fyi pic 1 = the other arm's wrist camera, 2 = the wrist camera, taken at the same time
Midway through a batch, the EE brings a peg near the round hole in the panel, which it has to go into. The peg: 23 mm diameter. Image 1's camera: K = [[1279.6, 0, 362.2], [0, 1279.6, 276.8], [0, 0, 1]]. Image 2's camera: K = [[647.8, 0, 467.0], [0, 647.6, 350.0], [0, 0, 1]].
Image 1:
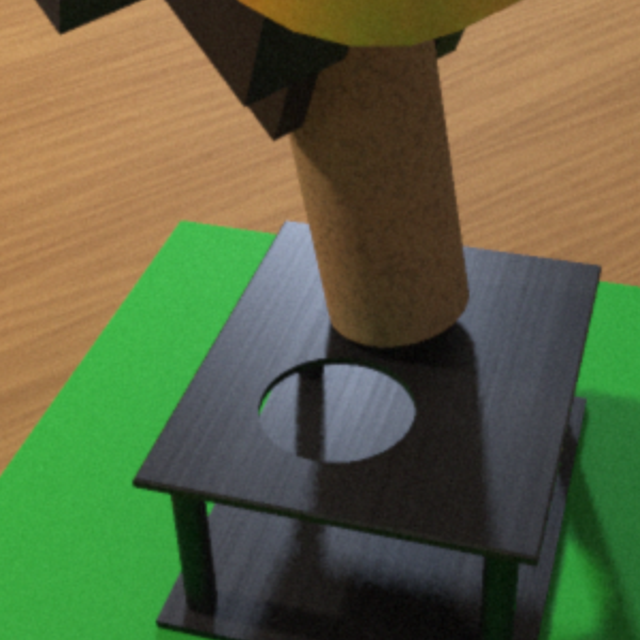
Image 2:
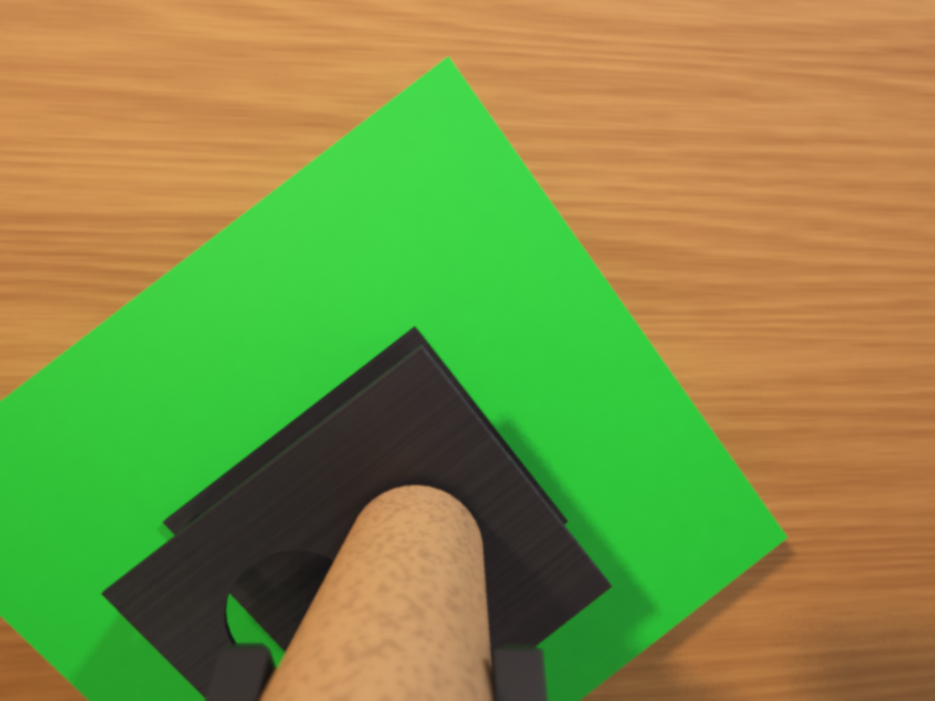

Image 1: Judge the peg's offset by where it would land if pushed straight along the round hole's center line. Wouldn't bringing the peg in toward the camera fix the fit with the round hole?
Yes
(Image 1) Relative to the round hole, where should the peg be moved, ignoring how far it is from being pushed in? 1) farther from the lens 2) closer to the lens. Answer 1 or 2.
2
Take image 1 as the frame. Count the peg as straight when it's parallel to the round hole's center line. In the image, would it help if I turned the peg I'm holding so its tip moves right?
No
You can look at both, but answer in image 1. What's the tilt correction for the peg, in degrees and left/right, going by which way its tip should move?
8° left
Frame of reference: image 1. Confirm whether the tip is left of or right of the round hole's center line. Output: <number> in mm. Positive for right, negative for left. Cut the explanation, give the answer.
9.8
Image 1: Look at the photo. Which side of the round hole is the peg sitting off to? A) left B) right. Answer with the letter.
B
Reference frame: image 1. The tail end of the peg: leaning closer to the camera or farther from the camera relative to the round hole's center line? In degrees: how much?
0°
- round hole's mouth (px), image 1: (336, 407)
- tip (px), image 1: (398, 300)
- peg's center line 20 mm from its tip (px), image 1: (379, 197)
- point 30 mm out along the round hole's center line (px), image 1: (330, 240)
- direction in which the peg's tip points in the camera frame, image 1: [0.16, 0.80, 0.58]
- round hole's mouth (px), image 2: (294, 614)
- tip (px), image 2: (415, 552)
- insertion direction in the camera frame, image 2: [-0.12, -0.14, 0.98]
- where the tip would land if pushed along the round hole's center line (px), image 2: (414, 544)
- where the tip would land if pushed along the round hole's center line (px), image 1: (398, 315)
